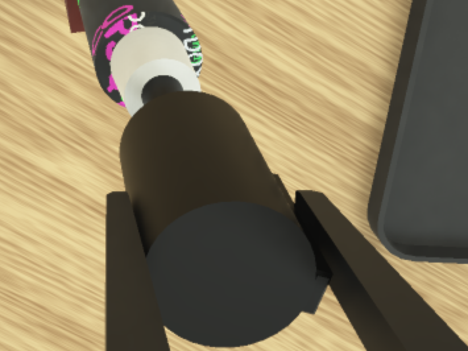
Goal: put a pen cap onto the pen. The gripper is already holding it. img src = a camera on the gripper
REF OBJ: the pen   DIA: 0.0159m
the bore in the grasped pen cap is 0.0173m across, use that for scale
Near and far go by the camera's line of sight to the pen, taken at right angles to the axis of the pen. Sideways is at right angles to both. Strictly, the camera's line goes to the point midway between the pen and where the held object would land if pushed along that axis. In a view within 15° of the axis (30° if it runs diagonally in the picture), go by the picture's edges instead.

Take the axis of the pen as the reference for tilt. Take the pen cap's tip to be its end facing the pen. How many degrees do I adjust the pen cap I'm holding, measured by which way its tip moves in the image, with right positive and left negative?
-1.8°
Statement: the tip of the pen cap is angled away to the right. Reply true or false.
true
